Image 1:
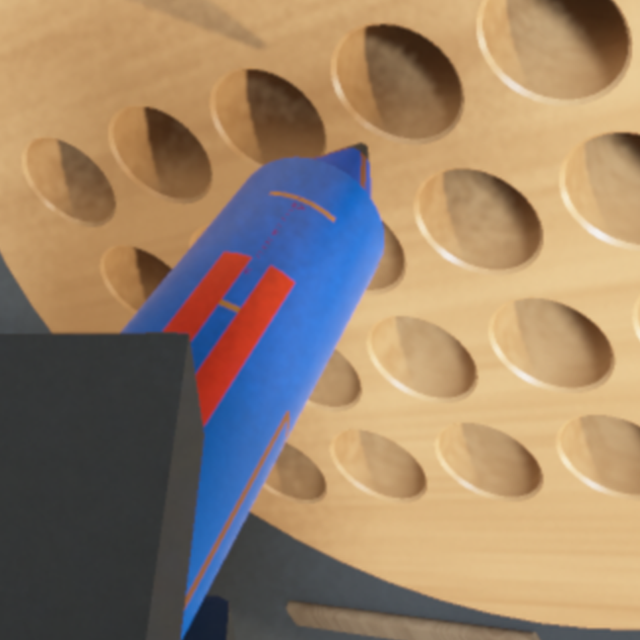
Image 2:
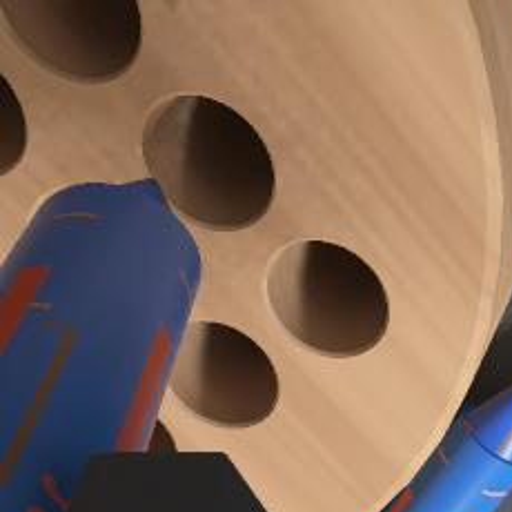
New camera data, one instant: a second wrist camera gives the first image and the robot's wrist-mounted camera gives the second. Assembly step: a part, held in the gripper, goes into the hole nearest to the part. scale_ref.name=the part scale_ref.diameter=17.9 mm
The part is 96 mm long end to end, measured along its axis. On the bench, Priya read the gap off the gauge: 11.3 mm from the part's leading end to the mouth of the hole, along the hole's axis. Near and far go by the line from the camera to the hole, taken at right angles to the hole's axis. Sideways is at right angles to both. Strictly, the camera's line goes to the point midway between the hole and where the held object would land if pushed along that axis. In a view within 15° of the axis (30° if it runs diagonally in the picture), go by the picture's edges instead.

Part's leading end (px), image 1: [361, 148]
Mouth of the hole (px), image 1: [396, 85]
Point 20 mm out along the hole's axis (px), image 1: [334, 173]
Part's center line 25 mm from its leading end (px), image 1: [299, 242]
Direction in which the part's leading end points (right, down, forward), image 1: [0.29, -0.42, 0.86]
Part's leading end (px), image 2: [152, 184]
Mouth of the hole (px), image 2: [206, 164]
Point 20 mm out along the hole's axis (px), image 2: [141, 203]
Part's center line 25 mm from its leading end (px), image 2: [113, 267]
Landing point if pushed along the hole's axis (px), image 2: [188, 163]
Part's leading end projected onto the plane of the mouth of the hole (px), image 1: [395, 101]
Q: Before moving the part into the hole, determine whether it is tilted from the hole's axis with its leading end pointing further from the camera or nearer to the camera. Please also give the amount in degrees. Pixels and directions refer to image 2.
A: 9° further
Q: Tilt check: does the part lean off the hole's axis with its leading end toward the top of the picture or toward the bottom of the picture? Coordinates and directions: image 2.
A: Up
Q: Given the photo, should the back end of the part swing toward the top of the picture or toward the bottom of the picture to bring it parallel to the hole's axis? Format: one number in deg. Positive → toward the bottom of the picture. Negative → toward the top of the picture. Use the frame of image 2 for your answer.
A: -12
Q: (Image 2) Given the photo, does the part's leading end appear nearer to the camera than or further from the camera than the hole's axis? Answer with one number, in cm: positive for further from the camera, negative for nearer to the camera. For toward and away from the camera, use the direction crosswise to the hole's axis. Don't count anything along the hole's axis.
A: 0.23
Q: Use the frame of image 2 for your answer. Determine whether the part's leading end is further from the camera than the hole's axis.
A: Yes
